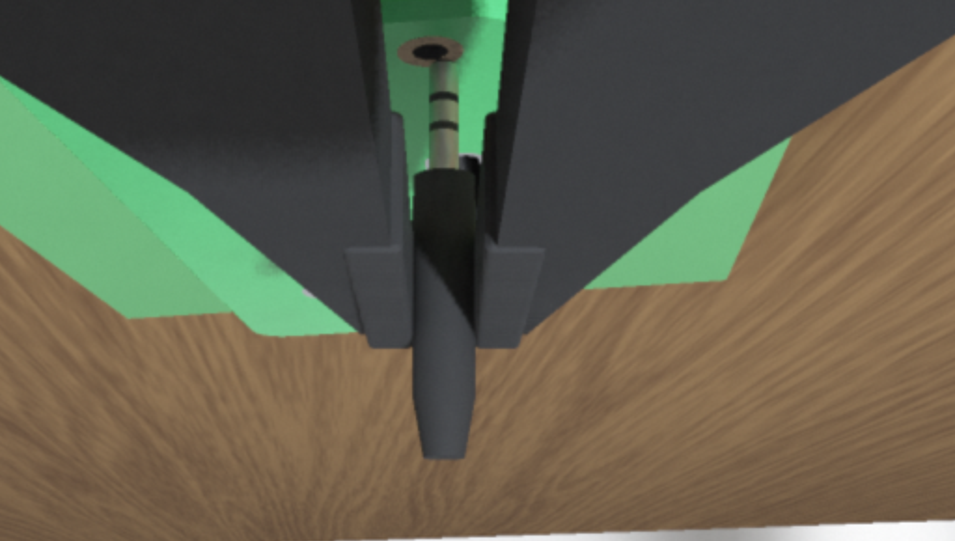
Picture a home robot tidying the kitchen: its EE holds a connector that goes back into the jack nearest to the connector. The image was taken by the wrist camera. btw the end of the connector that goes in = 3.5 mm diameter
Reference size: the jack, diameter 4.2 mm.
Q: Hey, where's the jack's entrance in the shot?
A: (430, 51)
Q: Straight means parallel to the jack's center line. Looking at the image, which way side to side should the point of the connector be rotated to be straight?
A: Left
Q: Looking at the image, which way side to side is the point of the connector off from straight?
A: Right
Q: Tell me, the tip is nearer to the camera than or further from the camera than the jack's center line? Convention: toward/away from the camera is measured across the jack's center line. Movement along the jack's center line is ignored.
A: Further
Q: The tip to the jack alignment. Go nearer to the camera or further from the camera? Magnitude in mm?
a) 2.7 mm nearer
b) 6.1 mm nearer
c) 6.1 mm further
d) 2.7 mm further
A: a
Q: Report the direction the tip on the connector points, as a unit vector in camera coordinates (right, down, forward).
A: [0.00, -0.99, 0.15]
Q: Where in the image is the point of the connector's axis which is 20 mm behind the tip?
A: (443, 228)
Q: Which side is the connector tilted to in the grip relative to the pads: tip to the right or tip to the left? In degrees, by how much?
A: 0 degrees
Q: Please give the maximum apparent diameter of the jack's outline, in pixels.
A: 36 px
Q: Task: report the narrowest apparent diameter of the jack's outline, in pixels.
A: 17 px
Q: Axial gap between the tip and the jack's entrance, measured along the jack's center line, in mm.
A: 0.2 mm
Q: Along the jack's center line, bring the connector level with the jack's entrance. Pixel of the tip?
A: (443, 61)
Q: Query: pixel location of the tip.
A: (443, 63)
